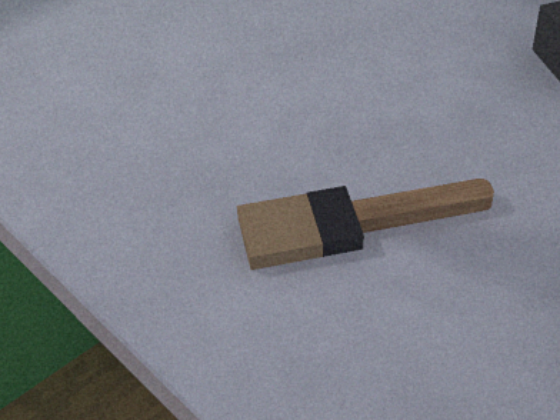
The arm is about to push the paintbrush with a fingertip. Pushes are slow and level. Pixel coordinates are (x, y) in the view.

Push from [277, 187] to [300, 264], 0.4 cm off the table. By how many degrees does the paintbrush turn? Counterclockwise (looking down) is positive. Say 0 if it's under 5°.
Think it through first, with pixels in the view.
In the view, it goes mostly down.
The center of mass is at [347, 218].
The push's line passes left of the center of mass.
Pushing down, left of the center of mass, turns it counterclockwise.
Answer: 34
